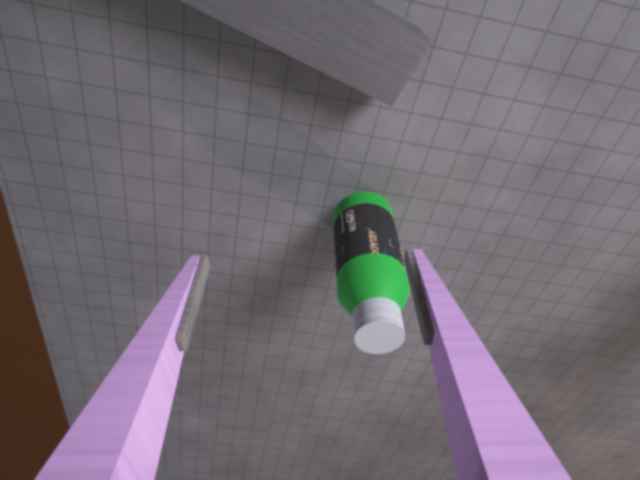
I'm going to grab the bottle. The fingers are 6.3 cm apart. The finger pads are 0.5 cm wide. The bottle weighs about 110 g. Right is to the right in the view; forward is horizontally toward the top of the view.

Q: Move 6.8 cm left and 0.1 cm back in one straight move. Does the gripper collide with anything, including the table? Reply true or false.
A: false
